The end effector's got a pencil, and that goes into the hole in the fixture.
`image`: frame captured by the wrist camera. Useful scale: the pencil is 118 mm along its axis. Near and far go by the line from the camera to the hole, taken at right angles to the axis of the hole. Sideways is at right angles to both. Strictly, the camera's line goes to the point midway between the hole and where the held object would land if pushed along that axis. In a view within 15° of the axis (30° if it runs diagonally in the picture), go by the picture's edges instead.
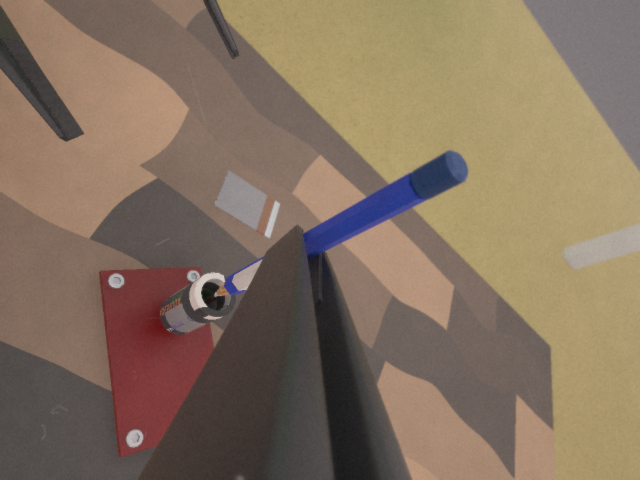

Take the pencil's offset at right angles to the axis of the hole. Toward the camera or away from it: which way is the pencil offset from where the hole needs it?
Toward
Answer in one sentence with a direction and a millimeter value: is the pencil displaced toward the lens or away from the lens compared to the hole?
It is displaced 2.1 mm toward the lens.
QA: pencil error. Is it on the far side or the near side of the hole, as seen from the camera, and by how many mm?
Near side, 2.1 mm
